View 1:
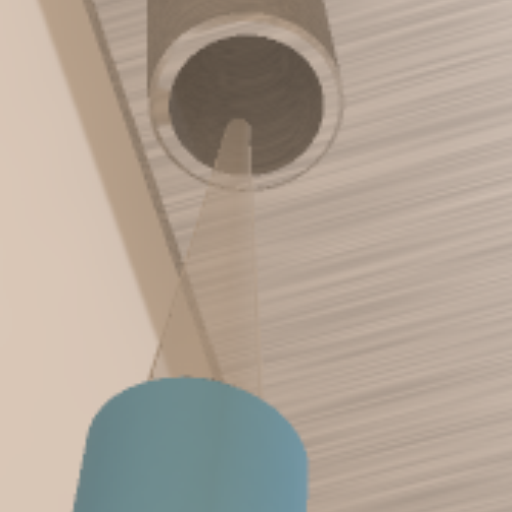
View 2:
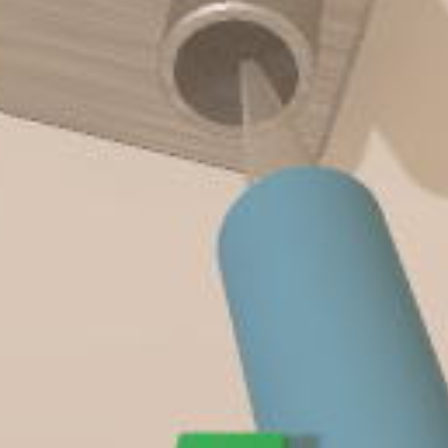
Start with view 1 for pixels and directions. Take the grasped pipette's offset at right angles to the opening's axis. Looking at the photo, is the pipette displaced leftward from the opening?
Yes
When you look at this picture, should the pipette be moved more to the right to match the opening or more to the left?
right
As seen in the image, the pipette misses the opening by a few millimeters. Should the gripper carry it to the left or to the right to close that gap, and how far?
To the right, 0.6 mm
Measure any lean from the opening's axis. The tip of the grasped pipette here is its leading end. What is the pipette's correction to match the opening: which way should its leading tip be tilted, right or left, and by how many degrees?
Left, 9 degrees
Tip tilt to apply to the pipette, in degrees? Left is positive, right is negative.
+9°
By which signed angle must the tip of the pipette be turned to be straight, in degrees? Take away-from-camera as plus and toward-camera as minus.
+11°
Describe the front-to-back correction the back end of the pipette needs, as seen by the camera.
Leaning toward the camera
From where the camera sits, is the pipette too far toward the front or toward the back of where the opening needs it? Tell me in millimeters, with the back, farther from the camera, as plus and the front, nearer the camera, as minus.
+1.2 mm
